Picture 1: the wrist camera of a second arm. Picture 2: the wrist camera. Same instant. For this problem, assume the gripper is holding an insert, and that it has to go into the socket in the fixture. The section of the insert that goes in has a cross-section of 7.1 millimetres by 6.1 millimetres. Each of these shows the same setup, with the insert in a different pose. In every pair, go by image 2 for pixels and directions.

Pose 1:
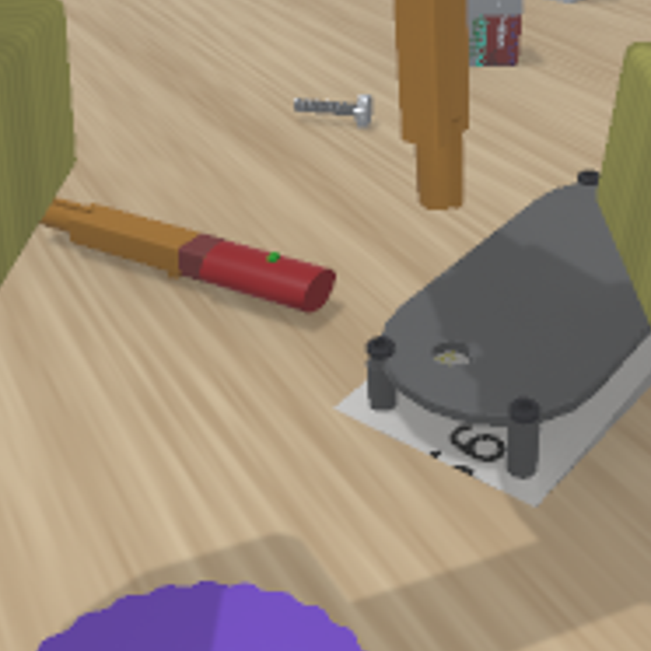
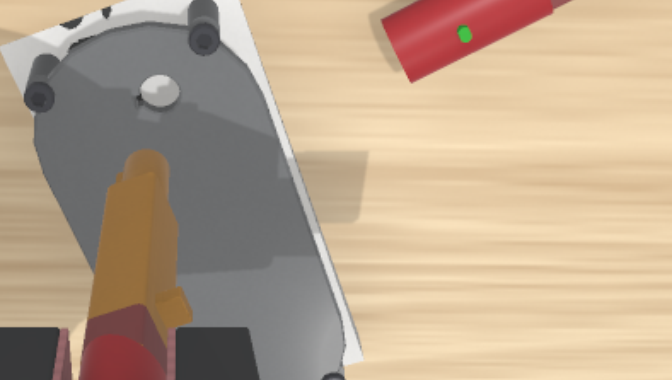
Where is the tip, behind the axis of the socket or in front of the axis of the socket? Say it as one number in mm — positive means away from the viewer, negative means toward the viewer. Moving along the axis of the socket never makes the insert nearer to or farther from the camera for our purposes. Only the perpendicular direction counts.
-2.9
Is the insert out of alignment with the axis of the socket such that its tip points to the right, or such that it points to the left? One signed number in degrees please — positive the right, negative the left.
1
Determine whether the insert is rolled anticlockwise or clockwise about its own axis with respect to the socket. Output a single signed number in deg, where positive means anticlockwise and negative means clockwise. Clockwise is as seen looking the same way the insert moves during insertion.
1
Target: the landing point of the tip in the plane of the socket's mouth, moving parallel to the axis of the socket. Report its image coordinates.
(152, 77)

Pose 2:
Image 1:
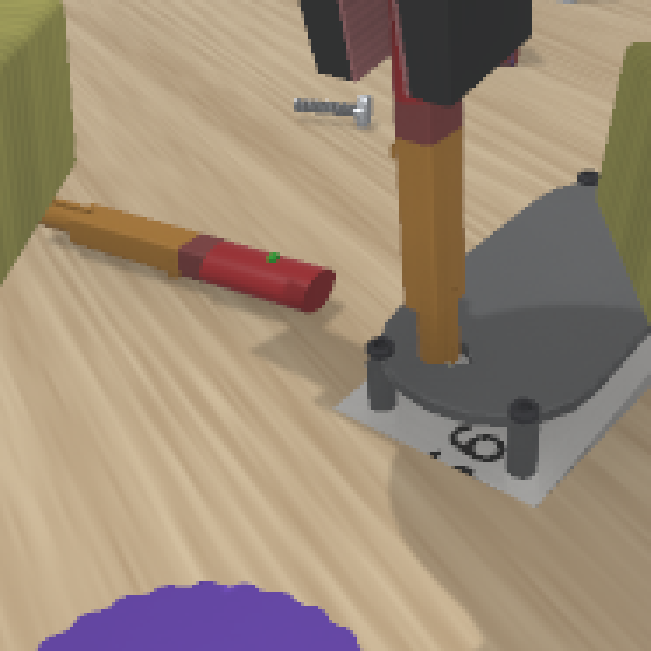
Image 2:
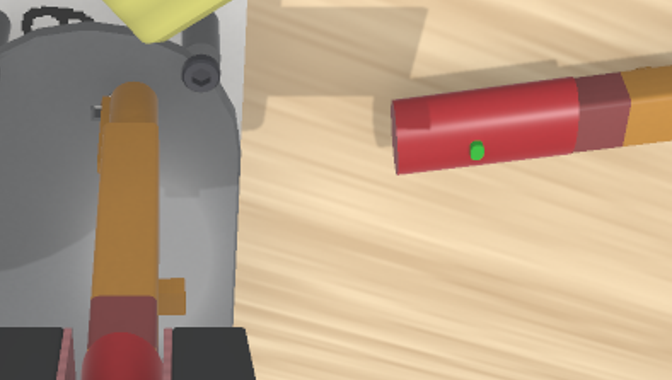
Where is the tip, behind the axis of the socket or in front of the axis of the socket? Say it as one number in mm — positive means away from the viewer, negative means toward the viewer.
-2.4
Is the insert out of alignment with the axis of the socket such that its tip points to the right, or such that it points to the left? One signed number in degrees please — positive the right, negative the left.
-1
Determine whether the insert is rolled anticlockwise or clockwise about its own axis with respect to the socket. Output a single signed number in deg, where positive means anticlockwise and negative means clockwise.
0
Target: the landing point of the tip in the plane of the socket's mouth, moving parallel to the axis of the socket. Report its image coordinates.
(134, 98)
